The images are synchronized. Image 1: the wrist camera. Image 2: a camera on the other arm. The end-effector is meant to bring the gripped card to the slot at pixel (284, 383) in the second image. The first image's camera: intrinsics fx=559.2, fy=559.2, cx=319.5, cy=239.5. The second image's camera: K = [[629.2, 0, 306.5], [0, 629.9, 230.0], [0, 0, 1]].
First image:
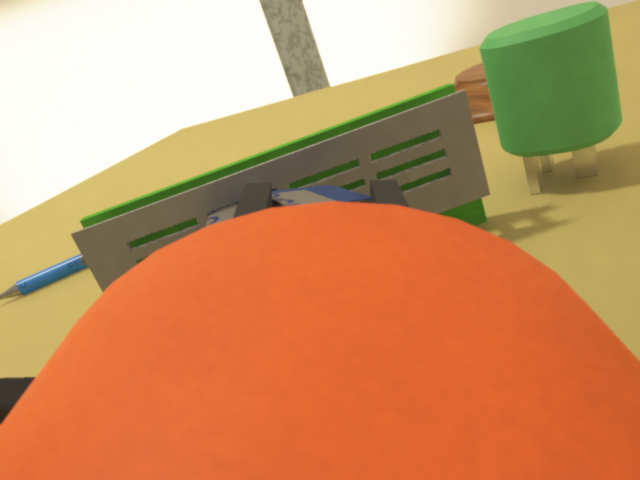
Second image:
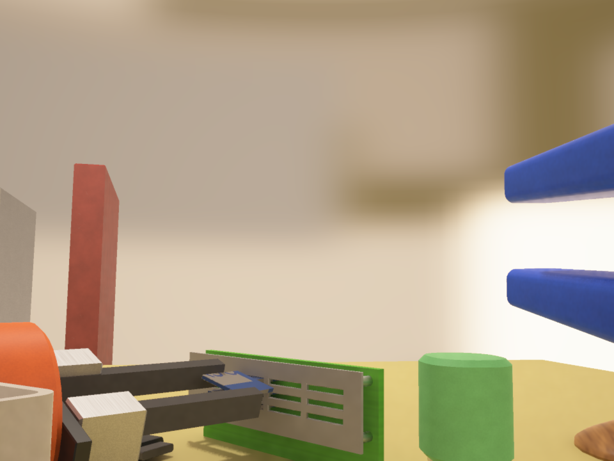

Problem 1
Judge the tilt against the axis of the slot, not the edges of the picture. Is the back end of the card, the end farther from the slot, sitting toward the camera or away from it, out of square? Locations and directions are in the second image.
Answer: Toward the camera
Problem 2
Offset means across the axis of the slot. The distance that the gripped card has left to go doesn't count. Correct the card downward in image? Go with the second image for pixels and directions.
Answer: Yes
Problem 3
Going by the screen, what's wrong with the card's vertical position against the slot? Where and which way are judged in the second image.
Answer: It's high
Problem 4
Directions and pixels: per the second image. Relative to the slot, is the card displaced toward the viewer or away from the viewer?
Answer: Away from the viewer
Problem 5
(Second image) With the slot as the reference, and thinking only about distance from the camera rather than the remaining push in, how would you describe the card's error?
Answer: Further from the camera than the target
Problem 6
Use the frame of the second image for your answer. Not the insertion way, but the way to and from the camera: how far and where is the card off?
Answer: 10 mm too far from the camera
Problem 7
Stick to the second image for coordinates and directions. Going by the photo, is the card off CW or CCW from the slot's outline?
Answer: It's off 18° CW.
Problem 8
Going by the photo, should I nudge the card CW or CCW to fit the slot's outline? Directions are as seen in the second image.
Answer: Nudge it 18° CCW.
